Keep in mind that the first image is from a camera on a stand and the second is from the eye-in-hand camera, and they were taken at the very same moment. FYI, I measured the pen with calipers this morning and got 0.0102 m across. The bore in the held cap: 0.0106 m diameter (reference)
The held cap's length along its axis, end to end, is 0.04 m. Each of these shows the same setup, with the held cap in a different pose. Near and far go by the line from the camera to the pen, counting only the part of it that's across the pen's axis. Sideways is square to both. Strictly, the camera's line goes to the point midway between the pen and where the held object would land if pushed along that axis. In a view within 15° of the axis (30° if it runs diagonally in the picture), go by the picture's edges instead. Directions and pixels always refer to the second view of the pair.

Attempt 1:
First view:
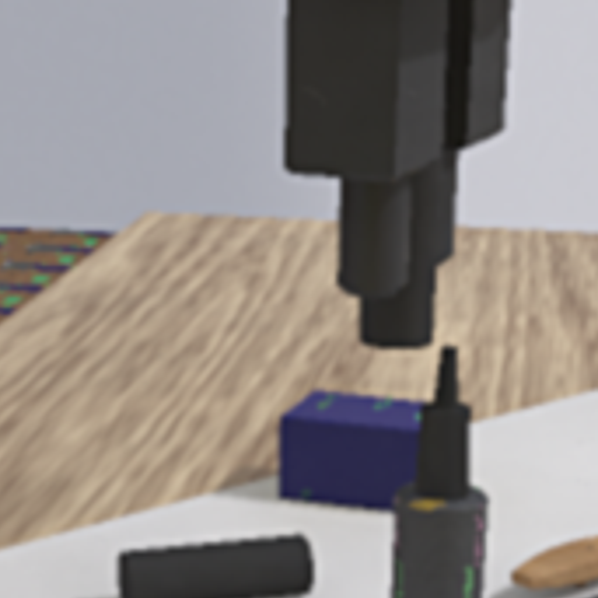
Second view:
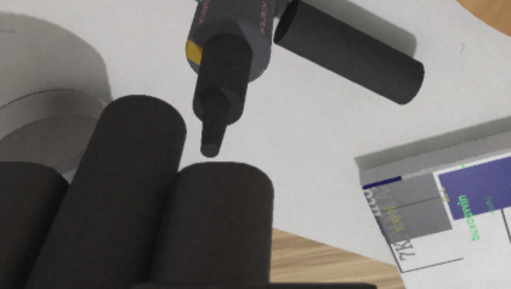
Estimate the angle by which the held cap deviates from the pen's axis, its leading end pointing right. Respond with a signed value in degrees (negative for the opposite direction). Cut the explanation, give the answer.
0
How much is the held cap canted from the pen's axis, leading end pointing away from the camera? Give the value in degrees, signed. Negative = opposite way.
0
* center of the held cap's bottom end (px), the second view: (143, 127)
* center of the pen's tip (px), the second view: (209, 151)
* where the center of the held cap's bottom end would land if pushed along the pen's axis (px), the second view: (146, 117)

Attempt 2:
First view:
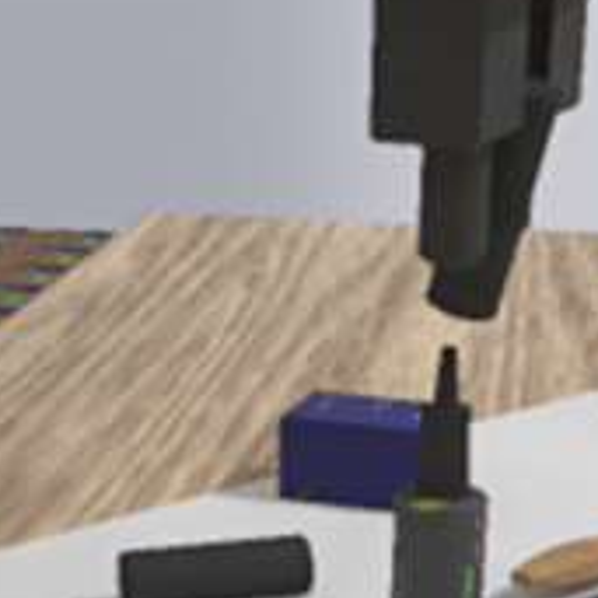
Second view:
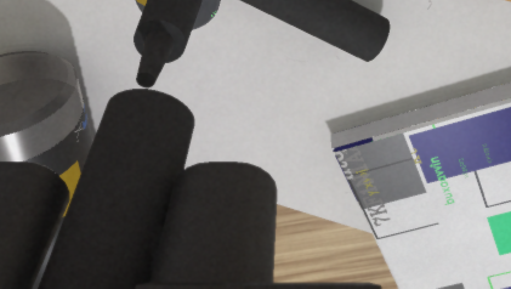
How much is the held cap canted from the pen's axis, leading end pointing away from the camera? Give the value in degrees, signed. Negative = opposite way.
-15
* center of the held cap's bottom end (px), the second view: (151, 114)
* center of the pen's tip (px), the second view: (145, 80)
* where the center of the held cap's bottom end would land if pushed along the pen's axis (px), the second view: (161, 85)
